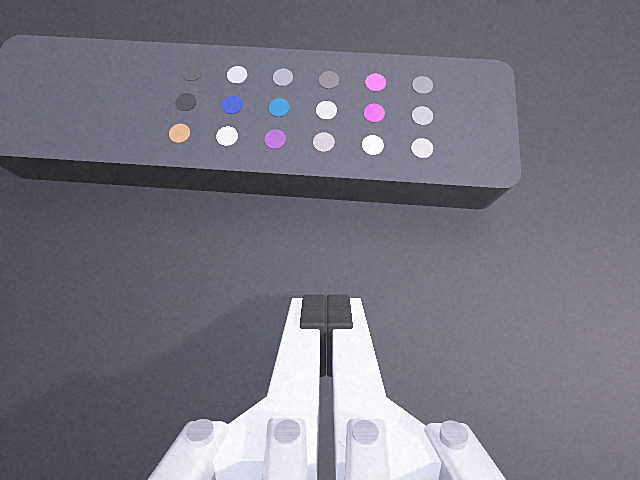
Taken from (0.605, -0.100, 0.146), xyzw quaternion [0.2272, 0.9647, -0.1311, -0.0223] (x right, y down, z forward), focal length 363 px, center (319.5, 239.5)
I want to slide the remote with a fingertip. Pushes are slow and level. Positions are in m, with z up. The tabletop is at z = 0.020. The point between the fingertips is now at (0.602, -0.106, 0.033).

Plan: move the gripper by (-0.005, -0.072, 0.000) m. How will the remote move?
It slides along with almost no turn.
